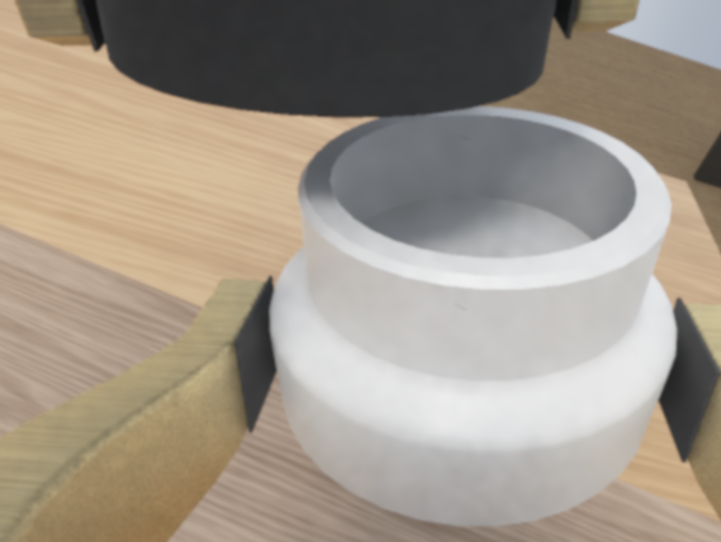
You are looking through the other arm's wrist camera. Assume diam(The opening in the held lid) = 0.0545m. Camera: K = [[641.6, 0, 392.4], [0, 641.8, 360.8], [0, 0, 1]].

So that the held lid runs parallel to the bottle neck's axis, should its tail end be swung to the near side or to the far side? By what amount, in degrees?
near side, 4°
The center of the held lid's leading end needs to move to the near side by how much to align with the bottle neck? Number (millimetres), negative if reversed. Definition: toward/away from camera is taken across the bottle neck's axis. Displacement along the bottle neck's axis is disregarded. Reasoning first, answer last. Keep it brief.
Leading end at (332, 50), bottle neck at (480, 174)
Gap along the axis ≈ 13.7 mm
Pushed straight on, it lands at (338, 143)
Its miss has a component of 29.3 px to the far side
Scale that way ≈ 2.96 px/mm
Offset = 29.3 / 2.96 = 9.9 mm
=> 9.9
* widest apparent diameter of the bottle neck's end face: 360 px
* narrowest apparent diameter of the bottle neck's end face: 168 px
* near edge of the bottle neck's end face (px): (498, 276)
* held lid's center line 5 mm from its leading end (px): (331, 10)
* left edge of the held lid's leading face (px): (122, 38)
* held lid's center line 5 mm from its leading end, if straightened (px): (329, 11)
